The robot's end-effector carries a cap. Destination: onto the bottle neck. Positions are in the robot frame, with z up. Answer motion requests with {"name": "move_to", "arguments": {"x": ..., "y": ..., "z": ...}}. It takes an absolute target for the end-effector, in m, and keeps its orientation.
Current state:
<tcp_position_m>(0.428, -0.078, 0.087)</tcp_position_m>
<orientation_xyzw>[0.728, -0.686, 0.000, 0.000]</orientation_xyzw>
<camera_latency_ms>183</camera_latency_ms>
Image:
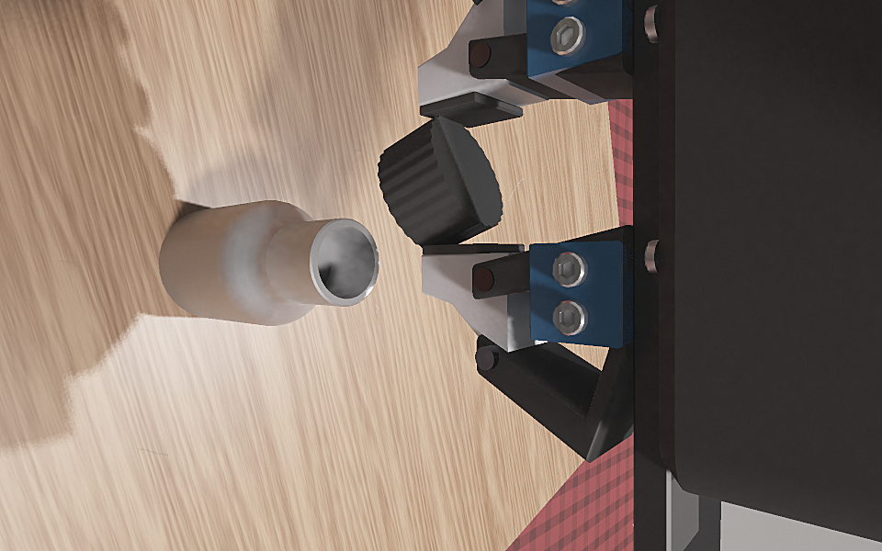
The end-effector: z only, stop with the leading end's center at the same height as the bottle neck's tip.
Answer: {"name": "move_to", "arguments": {"x": 0.428, "y": -0.078, "z": 0.072}}
